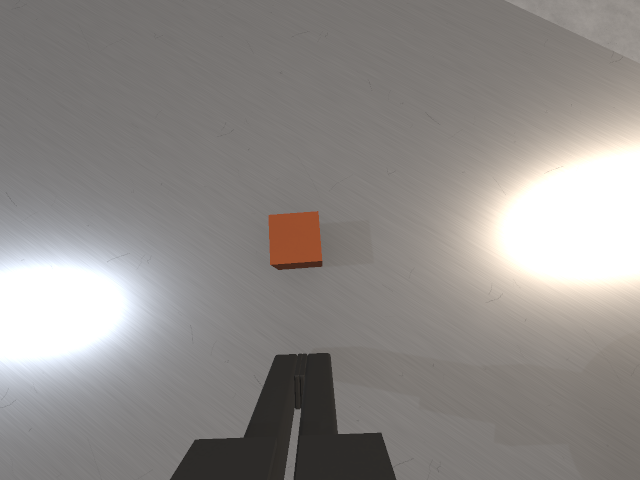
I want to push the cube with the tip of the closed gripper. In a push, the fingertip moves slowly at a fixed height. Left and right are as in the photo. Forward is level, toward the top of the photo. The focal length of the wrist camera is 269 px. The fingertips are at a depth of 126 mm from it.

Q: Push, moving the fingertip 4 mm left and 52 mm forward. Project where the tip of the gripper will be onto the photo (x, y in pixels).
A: (296, 258)

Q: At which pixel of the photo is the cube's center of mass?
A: (297, 242)

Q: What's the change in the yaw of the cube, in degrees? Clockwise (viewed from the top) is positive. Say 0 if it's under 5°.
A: 0

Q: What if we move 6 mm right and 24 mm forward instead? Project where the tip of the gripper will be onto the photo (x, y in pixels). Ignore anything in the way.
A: (317, 313)
